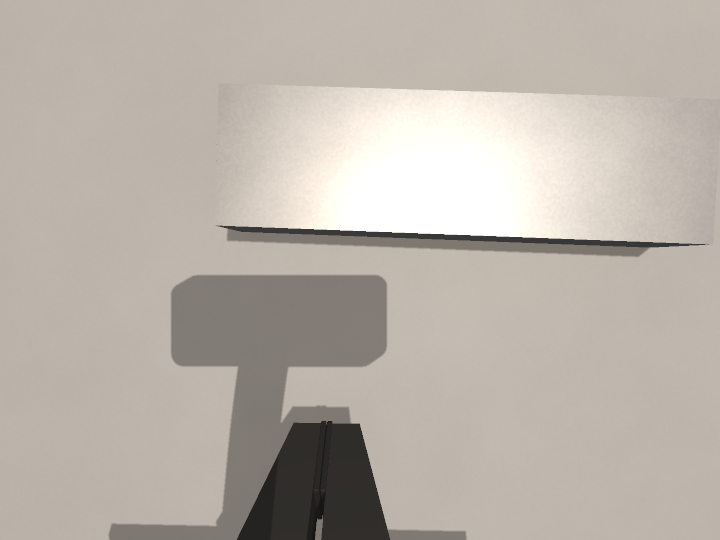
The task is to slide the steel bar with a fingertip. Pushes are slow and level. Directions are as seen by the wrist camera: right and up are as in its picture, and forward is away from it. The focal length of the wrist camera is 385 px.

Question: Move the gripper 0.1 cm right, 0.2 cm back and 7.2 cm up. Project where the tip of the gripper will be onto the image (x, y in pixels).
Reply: (329, 166)

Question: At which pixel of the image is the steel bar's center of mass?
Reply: (454, 173)

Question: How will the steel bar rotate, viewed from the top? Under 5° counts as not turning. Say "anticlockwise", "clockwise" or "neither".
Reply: clockwise

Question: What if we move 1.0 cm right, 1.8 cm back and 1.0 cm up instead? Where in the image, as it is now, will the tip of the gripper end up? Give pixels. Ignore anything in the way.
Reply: (365, 426)
